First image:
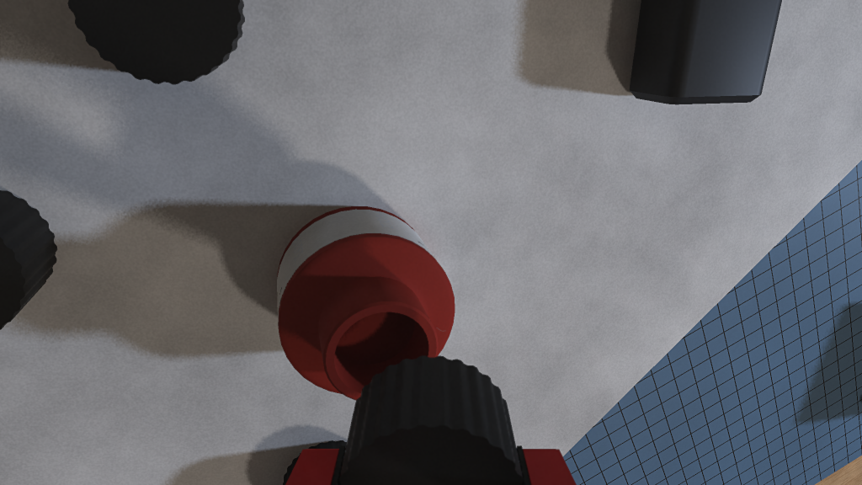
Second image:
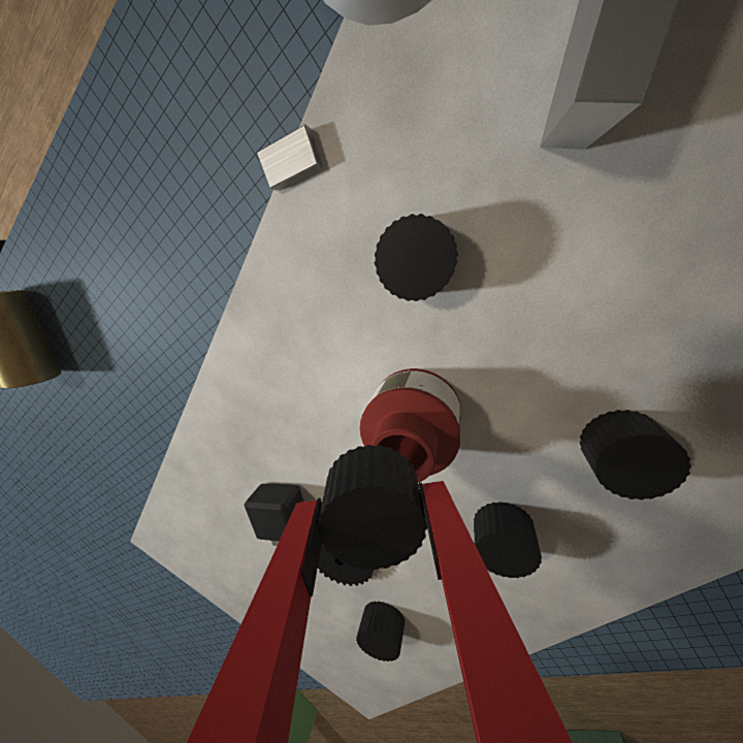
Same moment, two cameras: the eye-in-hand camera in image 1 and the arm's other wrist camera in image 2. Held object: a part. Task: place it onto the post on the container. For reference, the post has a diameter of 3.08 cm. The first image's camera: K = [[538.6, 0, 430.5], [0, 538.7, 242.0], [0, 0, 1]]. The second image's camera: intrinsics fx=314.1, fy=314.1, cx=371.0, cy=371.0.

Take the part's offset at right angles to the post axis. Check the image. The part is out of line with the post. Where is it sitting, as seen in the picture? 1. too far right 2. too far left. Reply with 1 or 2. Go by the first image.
1

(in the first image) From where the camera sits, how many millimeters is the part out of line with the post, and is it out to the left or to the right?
5.0 mm, to the right

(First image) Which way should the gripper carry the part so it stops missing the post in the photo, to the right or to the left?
It should carry it to the left.

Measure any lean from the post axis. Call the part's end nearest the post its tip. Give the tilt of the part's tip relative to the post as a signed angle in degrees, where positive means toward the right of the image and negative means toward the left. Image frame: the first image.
+15°

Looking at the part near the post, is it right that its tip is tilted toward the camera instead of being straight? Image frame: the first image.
No

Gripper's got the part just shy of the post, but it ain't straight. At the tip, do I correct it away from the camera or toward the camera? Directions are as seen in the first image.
Toward

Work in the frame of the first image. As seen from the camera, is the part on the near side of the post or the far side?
far

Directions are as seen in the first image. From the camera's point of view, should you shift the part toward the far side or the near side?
The near side

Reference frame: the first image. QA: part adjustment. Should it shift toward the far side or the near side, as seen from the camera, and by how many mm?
Near side, 6.6 mm
